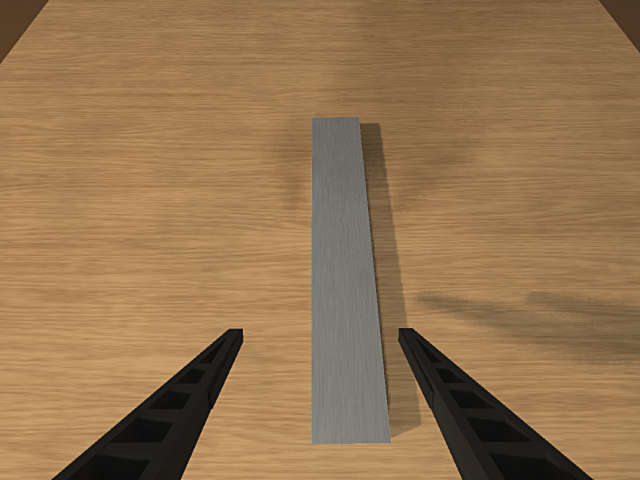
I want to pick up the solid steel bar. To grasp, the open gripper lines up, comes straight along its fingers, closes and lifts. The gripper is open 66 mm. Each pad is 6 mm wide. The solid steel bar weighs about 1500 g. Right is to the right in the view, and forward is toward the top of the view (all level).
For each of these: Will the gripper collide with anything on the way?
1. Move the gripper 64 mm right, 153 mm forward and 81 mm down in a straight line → Yes.
